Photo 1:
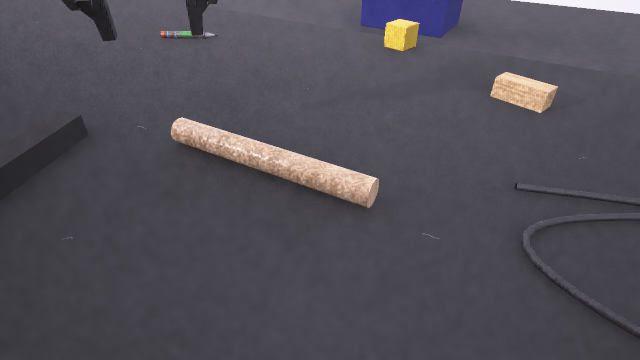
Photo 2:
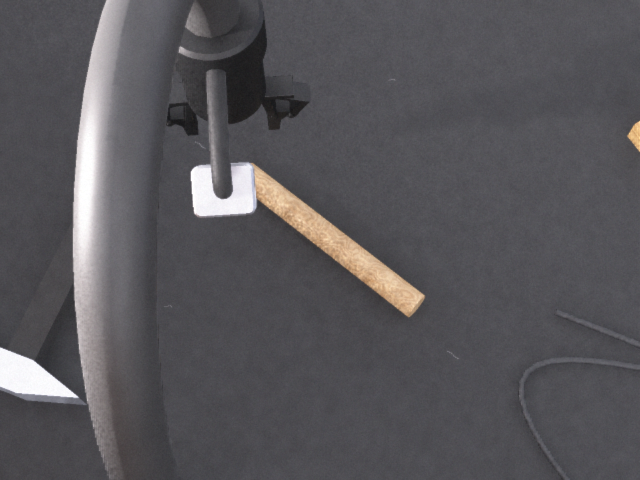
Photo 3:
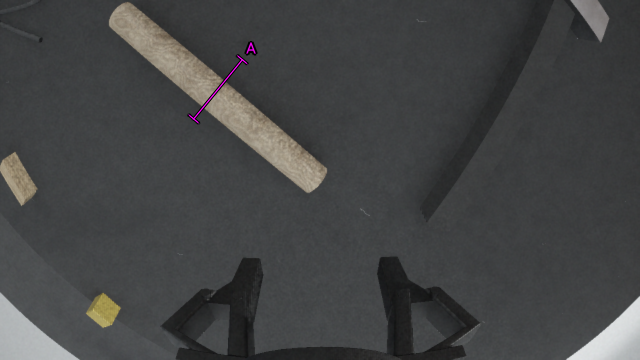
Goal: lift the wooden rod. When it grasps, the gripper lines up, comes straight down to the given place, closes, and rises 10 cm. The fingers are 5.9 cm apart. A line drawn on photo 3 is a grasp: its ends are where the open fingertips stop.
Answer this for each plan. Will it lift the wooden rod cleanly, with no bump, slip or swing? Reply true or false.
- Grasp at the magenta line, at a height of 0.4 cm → true
